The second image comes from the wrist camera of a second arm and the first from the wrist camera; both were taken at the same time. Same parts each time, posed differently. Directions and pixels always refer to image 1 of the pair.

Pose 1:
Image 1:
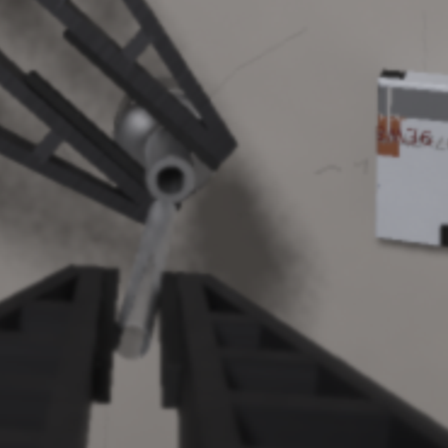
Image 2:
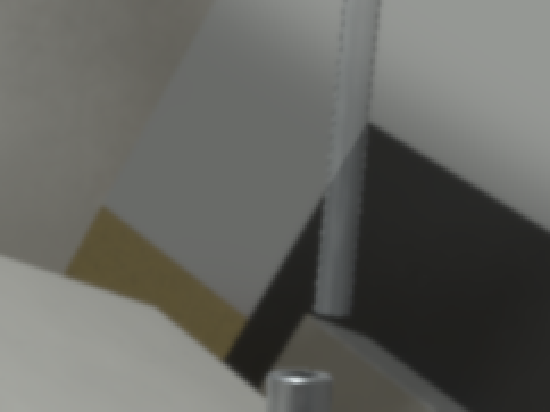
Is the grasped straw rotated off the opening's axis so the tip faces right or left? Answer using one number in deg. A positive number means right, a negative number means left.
4

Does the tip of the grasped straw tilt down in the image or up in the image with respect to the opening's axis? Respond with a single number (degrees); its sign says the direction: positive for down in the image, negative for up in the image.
1

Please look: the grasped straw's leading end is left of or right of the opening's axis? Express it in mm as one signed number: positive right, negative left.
-1.5
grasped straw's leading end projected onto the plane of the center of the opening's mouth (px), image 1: (162, 202)
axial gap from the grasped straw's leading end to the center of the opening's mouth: 8.6 mm

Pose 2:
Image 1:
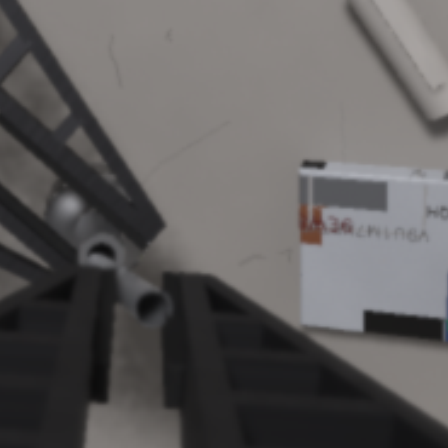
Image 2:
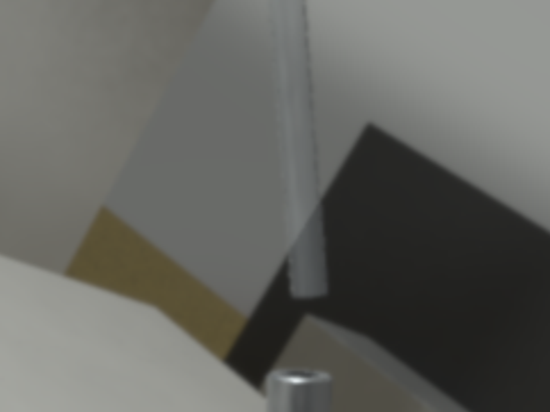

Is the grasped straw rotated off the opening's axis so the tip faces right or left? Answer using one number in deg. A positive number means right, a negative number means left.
-4

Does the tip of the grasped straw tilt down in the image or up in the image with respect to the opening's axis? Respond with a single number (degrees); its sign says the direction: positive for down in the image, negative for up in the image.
6

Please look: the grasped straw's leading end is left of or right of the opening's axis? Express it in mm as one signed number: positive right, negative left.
-1.1
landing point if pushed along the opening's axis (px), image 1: (95, 256)
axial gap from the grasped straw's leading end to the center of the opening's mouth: 11.2 mm

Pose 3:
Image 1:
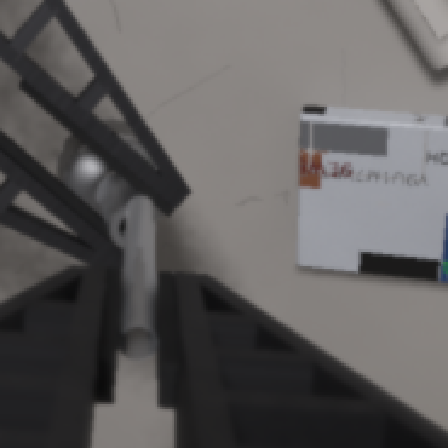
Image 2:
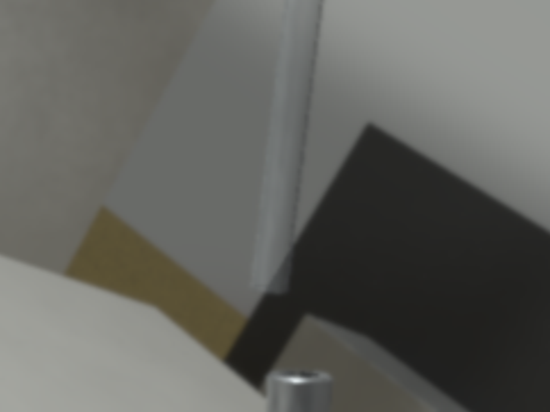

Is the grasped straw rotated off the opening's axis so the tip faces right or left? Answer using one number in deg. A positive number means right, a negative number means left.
6

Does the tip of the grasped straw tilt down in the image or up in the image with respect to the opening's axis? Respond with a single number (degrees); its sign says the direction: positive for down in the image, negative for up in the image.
0

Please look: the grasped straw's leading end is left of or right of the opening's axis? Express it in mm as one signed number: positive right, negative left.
0.0
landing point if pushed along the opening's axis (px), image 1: (133, 195)
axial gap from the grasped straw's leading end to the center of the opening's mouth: 12.0 mm

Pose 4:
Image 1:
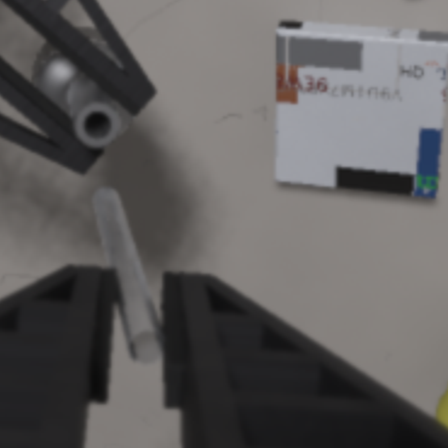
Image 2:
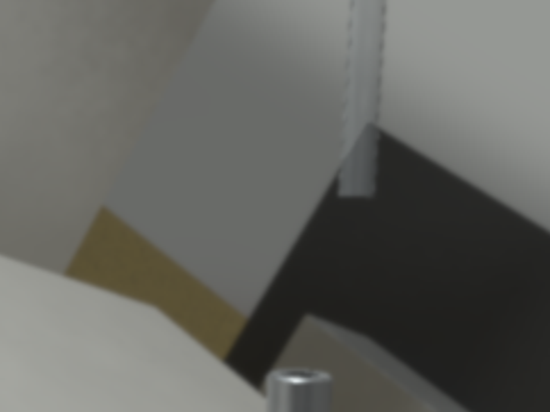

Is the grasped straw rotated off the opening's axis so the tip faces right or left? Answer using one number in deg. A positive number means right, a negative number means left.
0

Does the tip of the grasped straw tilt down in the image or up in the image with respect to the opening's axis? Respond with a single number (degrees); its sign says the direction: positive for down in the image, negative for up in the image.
0

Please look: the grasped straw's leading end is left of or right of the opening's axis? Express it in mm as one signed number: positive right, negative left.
0.0
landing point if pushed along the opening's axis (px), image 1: (97, 169)
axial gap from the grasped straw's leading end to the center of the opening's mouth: 24.7 mm

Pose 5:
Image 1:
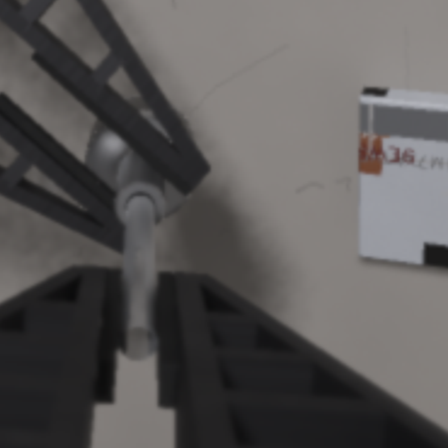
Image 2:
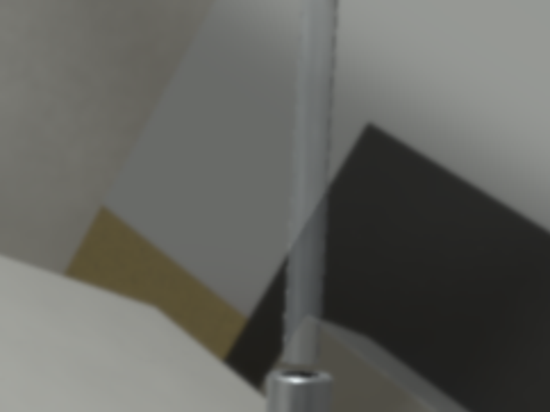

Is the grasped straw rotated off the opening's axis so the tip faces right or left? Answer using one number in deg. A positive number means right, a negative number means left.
0

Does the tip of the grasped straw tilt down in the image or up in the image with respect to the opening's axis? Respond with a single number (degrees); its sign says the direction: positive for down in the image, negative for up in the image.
0

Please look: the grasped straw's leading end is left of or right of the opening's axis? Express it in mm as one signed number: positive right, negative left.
0.0
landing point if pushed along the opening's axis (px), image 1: (140, 206)
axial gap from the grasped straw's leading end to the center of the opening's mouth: 1.7 mm

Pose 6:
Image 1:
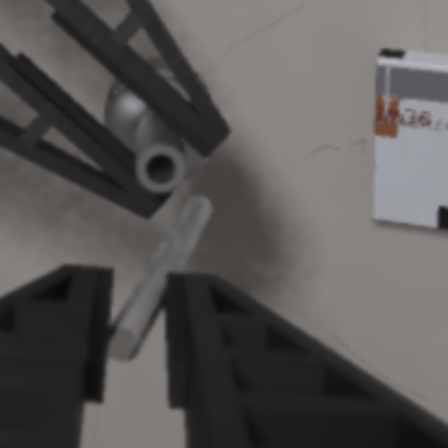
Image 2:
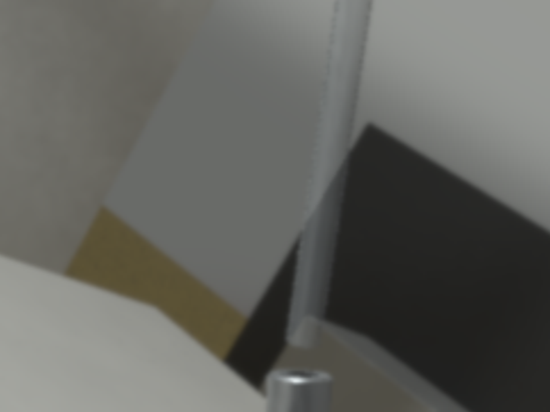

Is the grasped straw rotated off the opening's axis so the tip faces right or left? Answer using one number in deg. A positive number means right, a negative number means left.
9

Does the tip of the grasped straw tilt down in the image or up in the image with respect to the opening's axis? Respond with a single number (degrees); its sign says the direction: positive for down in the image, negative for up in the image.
1

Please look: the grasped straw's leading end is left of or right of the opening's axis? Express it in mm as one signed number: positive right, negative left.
6.7
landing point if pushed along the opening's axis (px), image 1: (197, 204)
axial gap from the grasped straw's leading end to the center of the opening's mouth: 3.2 mm
